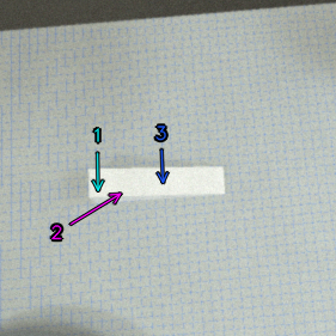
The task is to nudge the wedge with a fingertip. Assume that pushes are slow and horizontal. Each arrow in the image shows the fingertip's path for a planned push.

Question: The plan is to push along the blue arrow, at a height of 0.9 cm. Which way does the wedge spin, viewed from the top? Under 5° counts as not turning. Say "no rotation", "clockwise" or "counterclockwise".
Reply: clockwise

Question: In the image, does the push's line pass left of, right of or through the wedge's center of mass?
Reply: Right of it

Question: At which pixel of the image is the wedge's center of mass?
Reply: (142, 184)

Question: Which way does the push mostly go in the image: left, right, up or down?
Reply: down

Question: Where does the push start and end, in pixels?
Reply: From (161, 149) to (163, 182)
